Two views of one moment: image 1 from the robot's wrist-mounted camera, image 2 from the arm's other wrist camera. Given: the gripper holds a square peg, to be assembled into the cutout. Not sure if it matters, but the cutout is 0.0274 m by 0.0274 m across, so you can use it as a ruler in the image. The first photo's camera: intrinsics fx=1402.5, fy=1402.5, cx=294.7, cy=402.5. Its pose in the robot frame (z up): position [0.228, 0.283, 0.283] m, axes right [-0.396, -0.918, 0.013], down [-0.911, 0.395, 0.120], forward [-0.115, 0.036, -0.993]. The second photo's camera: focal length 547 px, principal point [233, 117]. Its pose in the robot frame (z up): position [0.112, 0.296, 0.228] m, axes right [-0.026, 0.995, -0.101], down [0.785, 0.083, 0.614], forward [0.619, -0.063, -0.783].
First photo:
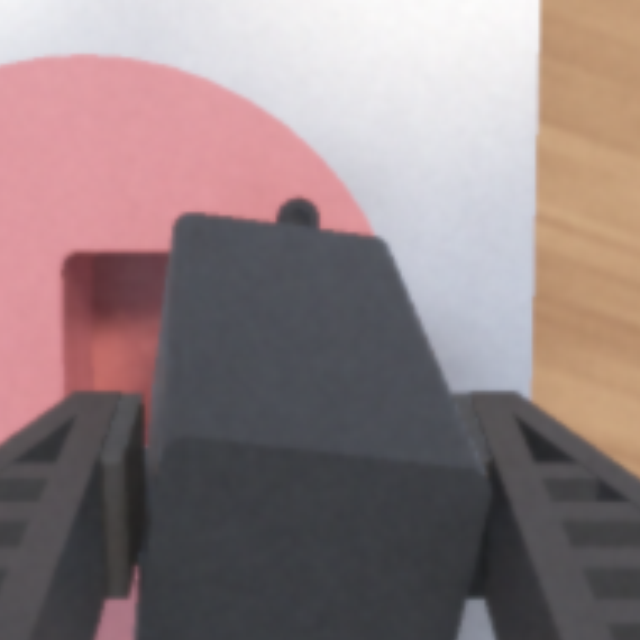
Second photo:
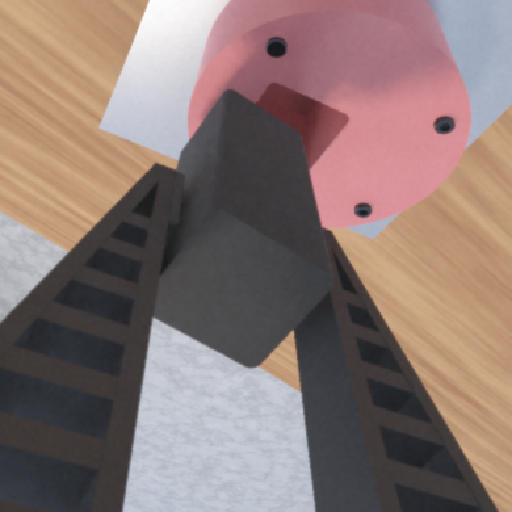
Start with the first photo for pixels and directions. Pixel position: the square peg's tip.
[268, 326]
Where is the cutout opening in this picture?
[165, 355]
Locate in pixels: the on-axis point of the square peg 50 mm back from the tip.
[294, 513]
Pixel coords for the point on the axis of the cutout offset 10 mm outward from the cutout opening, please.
[158, 362]
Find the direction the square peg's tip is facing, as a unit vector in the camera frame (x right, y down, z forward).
[-0.06, -0.40, 0.92]
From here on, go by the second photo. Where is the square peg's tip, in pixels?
[240, 146]
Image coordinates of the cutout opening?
[290, 131]
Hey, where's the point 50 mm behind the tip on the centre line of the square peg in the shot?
[237, 246]
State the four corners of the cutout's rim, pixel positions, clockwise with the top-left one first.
[271, 81], [352, 117], [306, 174], [231, 143]
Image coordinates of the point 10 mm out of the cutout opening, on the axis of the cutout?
[289, 152]
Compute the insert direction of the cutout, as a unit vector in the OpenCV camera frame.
[0.10, -0.61, 0.78]
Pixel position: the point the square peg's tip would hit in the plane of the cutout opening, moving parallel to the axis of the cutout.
[243, 123]
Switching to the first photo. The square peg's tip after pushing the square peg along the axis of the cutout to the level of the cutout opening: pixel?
[269, 321]
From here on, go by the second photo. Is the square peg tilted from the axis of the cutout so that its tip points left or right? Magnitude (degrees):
Left, 4 degrees
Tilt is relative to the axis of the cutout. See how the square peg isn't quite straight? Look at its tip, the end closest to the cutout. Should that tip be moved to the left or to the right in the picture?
Right
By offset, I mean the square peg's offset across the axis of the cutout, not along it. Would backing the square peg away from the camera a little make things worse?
No
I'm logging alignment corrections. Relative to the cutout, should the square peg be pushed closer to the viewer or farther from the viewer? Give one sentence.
It should be pushed farther from the viewer.
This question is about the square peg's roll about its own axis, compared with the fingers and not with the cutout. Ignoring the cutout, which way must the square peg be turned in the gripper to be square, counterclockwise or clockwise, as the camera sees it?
It must be turned counterclockwise in the gripper.
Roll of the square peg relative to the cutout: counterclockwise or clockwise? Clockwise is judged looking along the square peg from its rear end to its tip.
Clockwise
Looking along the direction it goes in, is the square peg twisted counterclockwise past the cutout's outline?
No.
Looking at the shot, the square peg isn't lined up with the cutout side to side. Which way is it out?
Left
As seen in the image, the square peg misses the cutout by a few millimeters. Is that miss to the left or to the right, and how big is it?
To the left, 14.6 mm
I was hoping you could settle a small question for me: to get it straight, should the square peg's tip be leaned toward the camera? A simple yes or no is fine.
Yes
